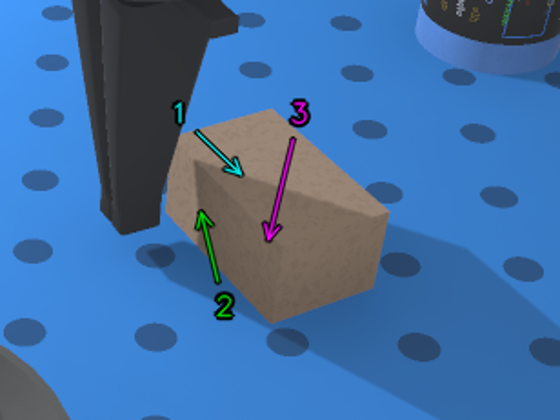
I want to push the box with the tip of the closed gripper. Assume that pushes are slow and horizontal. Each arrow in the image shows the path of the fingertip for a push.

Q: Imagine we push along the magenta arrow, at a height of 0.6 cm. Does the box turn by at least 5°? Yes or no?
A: Yes
